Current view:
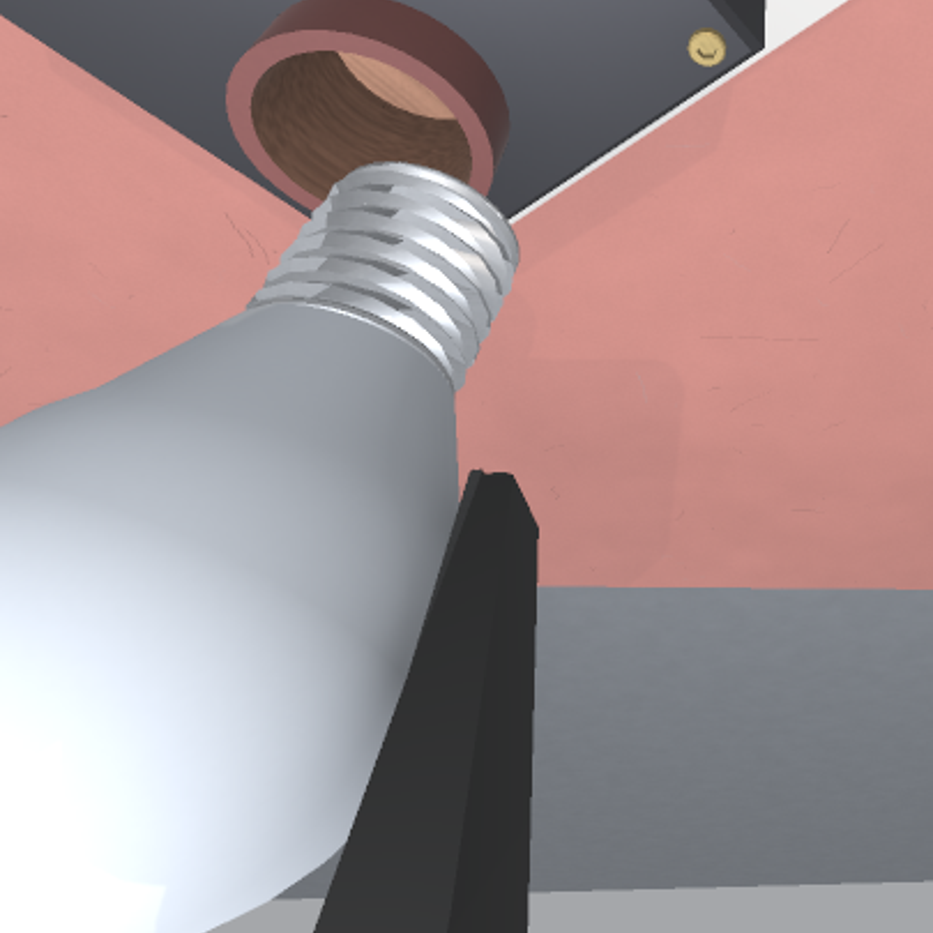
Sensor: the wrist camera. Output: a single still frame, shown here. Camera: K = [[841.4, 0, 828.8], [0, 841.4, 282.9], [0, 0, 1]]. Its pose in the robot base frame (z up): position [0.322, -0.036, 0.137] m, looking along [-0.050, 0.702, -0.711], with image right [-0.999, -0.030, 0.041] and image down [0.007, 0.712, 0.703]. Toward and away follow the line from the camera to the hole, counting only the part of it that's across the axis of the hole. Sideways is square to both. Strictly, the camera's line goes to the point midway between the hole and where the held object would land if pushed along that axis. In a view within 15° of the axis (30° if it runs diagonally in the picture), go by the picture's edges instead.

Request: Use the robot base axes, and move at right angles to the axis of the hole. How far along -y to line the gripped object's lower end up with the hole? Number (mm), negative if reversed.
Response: +12
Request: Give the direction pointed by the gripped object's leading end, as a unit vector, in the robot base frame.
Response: [-0.12, -0.03, -0.99]
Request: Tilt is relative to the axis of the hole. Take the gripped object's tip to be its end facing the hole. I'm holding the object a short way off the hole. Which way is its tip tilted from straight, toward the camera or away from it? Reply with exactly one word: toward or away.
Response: toward
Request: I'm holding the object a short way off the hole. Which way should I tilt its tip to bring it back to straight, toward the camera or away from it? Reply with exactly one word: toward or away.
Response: away
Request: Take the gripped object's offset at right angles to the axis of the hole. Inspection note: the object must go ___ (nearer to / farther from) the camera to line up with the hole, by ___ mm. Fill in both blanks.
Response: Nearer to, 6 mm
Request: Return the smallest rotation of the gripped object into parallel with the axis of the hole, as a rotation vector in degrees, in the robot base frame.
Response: [2, -7, 0]
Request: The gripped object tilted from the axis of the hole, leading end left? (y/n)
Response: no
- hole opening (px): [365, 142]
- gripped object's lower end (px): [431, 229]
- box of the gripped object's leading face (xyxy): [343, 163, 516, 286]
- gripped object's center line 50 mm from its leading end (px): [227, 571]
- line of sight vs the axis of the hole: 42.6°
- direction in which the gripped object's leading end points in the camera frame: [0.08, -0.72, 0.69]
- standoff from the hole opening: 4 mm
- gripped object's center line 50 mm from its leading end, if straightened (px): [280, 565]
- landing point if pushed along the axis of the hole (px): [440, 210]
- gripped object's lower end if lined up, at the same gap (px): [353, 162]
